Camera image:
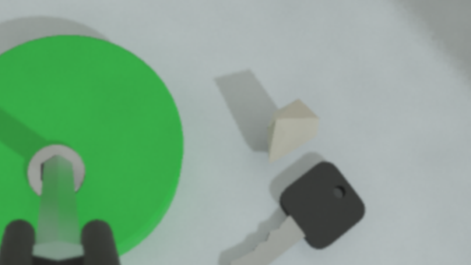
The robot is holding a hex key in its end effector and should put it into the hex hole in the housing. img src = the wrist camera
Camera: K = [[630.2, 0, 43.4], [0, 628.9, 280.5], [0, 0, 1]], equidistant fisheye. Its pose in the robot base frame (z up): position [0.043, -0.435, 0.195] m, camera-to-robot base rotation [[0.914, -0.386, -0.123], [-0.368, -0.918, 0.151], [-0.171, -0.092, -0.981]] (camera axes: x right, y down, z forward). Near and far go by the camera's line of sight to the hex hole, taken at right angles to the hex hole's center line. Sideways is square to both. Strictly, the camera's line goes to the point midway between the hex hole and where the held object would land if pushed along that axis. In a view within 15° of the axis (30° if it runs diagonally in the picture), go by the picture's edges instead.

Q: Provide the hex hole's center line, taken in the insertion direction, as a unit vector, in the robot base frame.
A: [0.00, 0.00, -1.00]

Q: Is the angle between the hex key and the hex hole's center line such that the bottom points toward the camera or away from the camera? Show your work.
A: Bottom at (58, 169)
50 mm back along its center line: (58, 220)
If it were straight, that would be at (21, 106)
The difference has a component of 108.1 px toward the camera
At about 4.59 px/mm, that's 108.1 / 4.59 = 23.6 mm
Its top leans asin(23.6 / 50) = 28° that way, so its bottom points away from the camera
So: Away

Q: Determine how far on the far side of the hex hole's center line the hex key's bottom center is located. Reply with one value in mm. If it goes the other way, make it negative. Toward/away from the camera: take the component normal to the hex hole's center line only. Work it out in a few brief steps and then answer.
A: Bottom at (58, 169), hex hole at (55, 171)
Gap along the axis ≈ 2.8 mm
Pushed straight in, it lands at (59, 172)
Its miss has a component of 2.8 px toward the camera
Scale that way ≈ 3.32 px/mm
Offset = 2.8 / 3.32 = 0.8 mm
So: -0.8

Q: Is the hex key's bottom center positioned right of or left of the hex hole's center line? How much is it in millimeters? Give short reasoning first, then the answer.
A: Bottom at (58, 169), hex hole at (55, 171)
Gap along the axis ≈ 2.8 mm
Pushed straight in, it lands at (59, 172)
Its miss has a component of 3.4 px right
Scale that way ≈ 3.5 px/mm
Offset = 3.4 / 3.5 = 1.0 mm
So: 1.0 mm right

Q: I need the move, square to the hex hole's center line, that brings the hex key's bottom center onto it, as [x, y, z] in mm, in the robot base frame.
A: [-1.1, 0.7, 0.0]

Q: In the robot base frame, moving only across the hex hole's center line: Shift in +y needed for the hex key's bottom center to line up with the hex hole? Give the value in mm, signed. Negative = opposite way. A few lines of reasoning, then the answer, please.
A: Move right ≈ -1.0 mm, along [0.99, 0.11, 0.00]
Move away from the camera ≈ 0.8 mm, along [-0.11, 0.99, 0.00]
y: -1.0 × 0.11 + 0.8 × 0.99 = 0.7 mm
So: 0.7

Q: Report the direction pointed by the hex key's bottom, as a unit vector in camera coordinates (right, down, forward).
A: [0.02, -0.38, 0.92]

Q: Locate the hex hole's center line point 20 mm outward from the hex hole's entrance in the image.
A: (43, 151)

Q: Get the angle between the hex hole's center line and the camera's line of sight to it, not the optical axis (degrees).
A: 18

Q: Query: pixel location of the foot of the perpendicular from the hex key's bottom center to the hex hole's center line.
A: (53, 168)
